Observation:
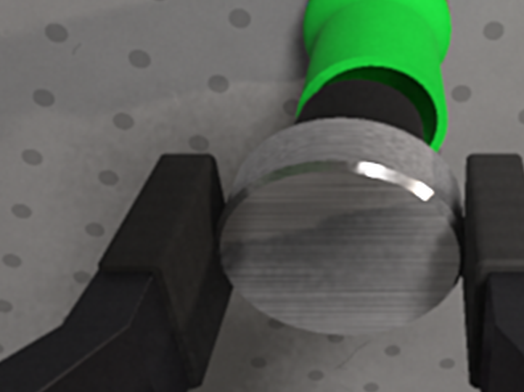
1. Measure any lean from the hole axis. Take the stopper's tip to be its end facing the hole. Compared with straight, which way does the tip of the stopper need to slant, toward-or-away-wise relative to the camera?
Away from the camera
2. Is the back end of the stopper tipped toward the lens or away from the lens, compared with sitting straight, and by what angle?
Away from the lens, 4°
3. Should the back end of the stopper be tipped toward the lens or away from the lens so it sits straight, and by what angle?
Toward the lens, 4°
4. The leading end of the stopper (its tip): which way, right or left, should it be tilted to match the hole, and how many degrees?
Left, 2°
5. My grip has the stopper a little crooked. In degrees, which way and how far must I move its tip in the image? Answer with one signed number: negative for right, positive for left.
2°
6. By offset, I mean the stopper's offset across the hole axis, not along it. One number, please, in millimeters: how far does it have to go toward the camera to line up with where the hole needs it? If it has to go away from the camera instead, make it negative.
-2.8 mm
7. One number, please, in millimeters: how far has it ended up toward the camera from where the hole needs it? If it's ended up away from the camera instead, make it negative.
+2.8 mm
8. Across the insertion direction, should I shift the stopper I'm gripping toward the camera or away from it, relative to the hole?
I should shift it away from the camera.
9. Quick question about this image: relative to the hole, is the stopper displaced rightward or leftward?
It's displaced leftward.
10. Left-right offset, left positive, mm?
2.4 mm
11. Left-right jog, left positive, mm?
-2.4 mm
